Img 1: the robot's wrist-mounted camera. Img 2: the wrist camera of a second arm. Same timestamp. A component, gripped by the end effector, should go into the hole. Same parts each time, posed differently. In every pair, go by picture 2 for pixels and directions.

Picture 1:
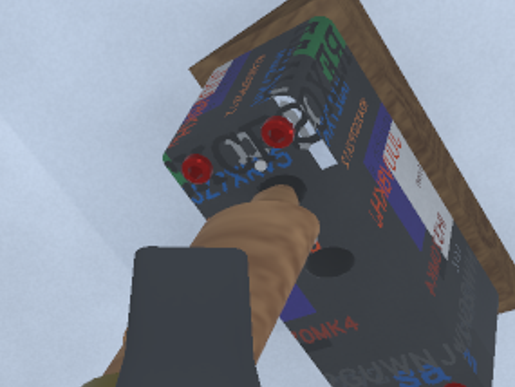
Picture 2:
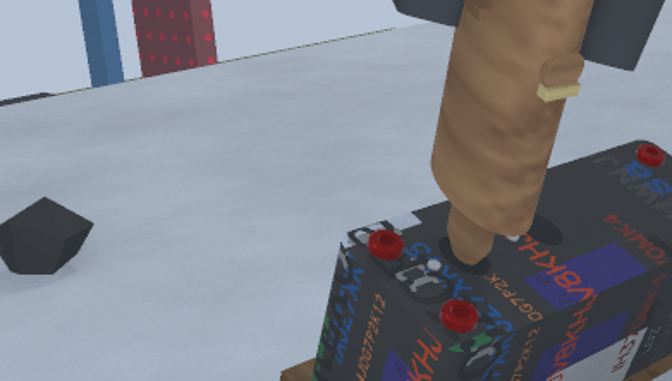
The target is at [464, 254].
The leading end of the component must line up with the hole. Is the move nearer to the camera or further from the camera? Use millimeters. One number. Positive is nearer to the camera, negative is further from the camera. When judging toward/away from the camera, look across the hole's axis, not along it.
0.0
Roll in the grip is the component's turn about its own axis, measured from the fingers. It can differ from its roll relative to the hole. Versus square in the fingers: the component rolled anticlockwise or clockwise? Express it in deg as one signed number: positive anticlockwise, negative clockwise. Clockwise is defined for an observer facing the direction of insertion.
29
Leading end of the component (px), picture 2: [465, 253]
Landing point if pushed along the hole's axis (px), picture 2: [464, 254]
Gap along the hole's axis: 0.3 mm

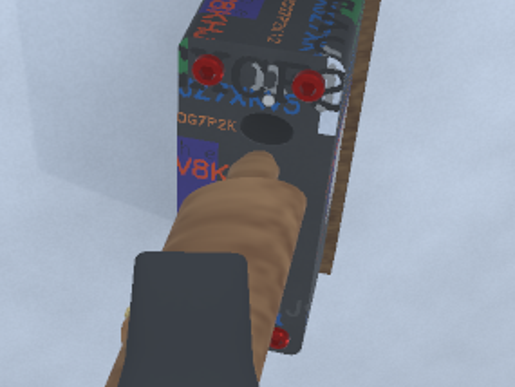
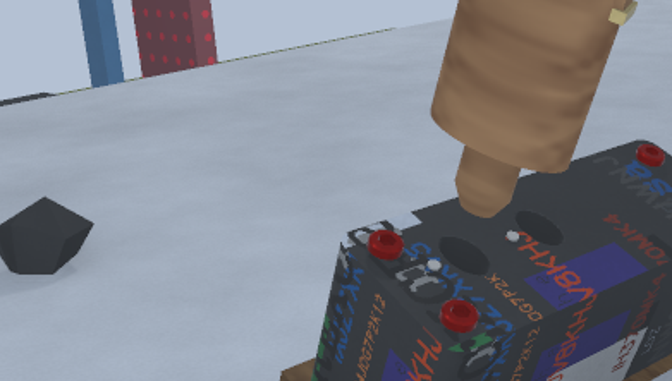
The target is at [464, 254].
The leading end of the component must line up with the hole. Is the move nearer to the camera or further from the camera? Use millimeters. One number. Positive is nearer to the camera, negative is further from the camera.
0.2
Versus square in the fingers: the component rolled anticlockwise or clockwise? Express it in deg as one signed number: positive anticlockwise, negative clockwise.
24
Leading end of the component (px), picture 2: [476, 208]
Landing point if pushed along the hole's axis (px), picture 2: [463, 253]
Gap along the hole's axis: 8.6 mm

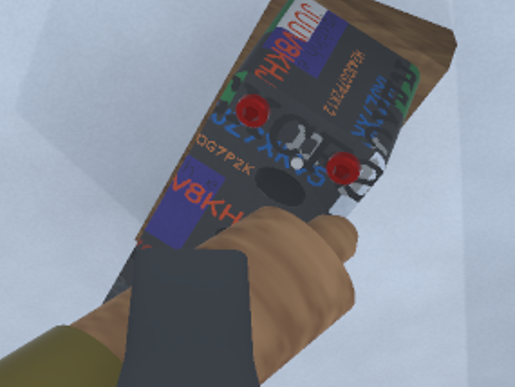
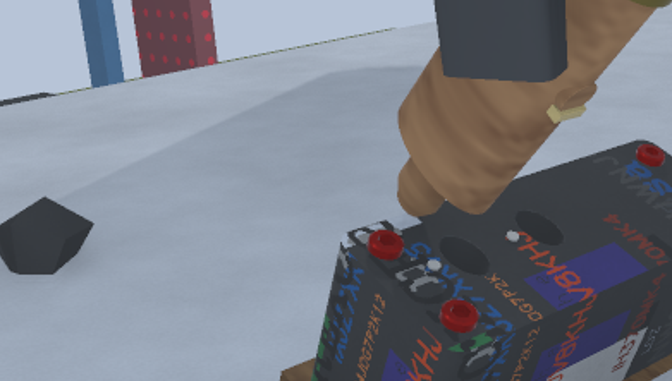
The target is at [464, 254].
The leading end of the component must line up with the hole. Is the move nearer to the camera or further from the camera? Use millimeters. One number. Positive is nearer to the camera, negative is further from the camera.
7.6
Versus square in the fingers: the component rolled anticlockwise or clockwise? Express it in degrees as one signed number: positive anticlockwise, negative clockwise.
-21
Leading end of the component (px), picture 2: [409, 203]
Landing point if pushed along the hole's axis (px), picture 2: [408, 208]
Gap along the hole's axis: 1.1 mm

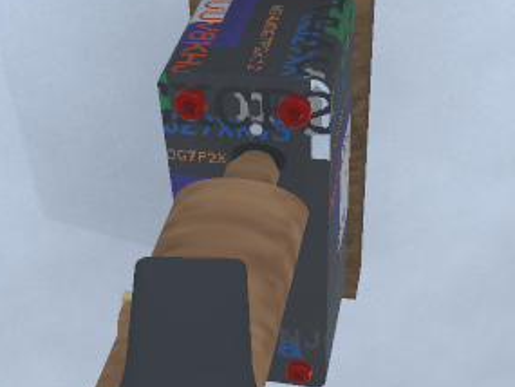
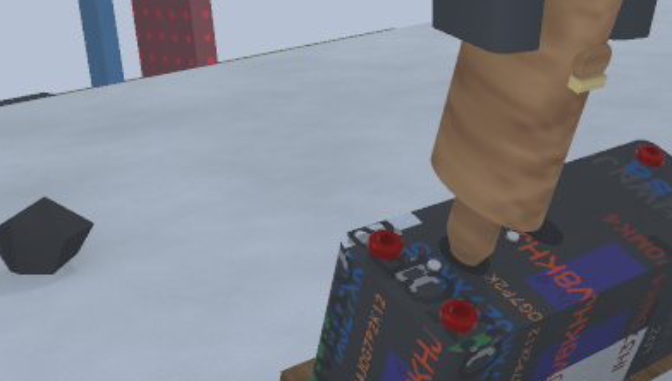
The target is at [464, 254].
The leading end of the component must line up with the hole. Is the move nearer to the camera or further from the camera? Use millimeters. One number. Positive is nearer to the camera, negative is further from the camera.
-0.2
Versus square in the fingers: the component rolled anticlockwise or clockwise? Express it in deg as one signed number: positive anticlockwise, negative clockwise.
6
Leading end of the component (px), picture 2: [464, 254]
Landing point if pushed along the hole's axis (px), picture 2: [464, 255]
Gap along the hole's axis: 0.2 mm
